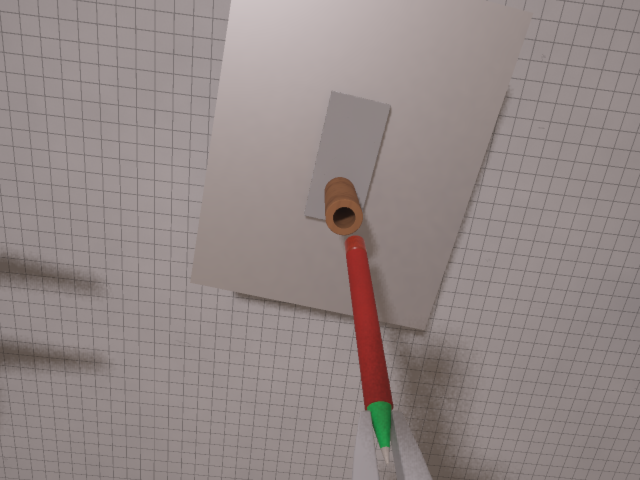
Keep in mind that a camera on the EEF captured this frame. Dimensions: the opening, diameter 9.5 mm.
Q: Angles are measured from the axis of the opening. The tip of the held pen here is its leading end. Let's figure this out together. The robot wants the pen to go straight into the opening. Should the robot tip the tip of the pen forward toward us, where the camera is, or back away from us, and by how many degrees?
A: Back away from us, 22 degrees.
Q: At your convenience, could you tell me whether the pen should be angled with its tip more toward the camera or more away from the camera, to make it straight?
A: Away
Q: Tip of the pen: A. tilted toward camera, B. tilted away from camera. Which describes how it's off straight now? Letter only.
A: A
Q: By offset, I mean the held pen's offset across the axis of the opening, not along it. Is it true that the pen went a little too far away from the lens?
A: Yes
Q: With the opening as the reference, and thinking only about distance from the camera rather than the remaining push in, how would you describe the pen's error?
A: Further from the camera than the target
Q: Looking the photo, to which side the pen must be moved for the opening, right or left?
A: Left
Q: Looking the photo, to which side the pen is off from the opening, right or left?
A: Right
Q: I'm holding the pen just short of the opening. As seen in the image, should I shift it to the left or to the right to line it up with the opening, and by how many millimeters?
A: To the left, 2.3 mm
